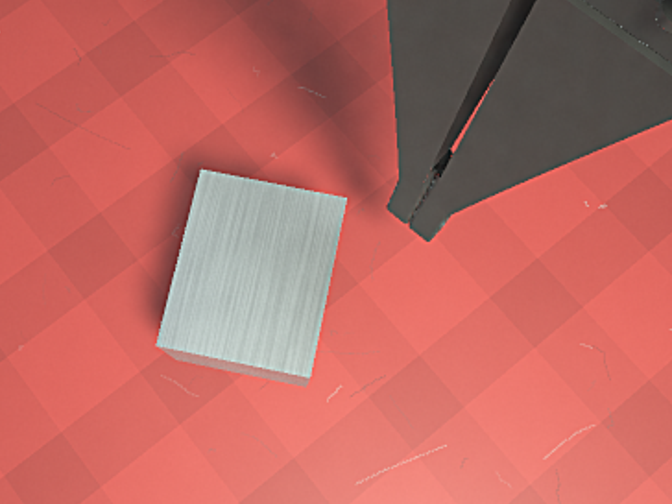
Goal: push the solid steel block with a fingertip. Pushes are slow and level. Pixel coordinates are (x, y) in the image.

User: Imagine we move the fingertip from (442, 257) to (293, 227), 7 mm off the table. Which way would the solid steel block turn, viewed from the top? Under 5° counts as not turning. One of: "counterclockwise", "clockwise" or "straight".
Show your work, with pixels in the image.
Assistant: In the image, it goes mostly left.
The center of mass is at (256, 284). Projected to the push's height, it's at (257, 290).
The push's line passes above the center of mass.
Pushing left, above the center of mass, turns it counterclockwise.
Answer: counterclockwise
